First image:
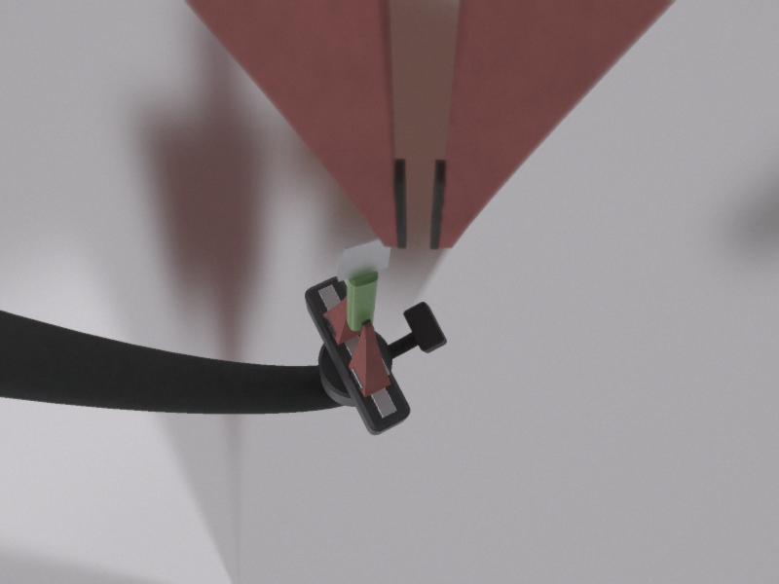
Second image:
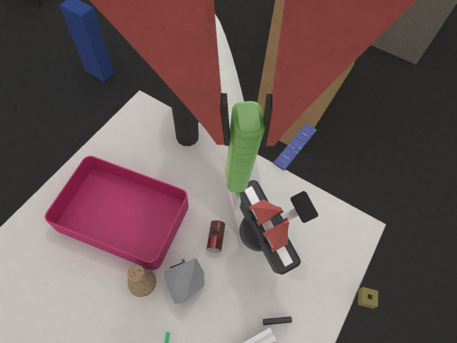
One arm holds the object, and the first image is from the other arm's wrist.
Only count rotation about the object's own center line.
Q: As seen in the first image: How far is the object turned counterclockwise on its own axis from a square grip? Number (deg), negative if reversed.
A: -9

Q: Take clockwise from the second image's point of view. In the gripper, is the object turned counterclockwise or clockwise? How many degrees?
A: Counterclockwise, 9°

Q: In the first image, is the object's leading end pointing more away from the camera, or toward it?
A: Toward
